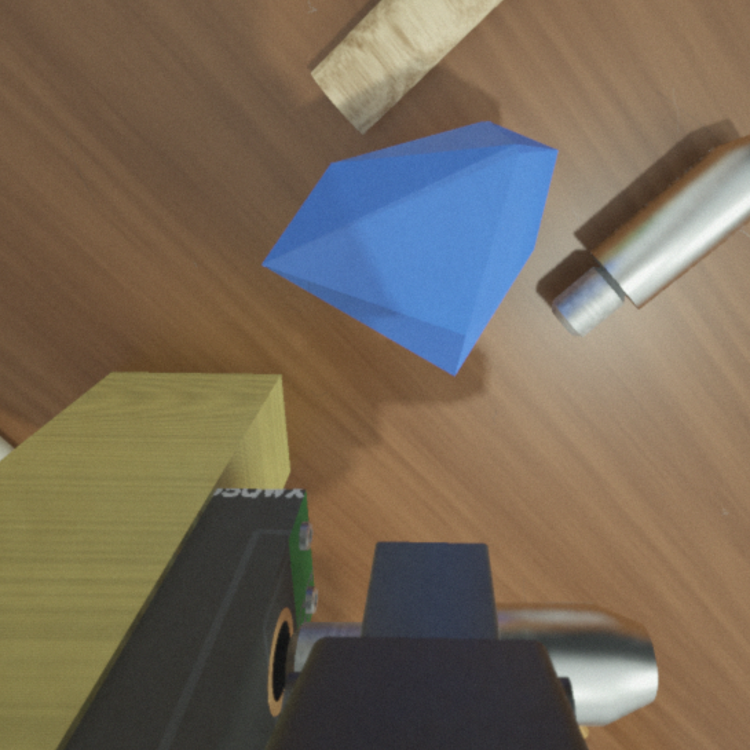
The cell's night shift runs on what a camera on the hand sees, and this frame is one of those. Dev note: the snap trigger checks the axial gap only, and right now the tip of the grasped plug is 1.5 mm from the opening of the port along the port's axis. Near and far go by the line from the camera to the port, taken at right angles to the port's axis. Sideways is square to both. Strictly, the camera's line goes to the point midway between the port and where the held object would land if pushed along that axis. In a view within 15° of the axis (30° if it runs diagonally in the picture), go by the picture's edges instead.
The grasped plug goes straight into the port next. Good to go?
Yes. It's lined up and straight, so push it straight in.
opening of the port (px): (281, 660)
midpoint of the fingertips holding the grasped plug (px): (429, 649)
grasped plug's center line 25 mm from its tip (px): (463, 661)
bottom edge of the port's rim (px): (276, 701)
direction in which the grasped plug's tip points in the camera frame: [-1.00, -0.01, -0.01]
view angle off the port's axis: 78 deg
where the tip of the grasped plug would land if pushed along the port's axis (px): (281, 660)
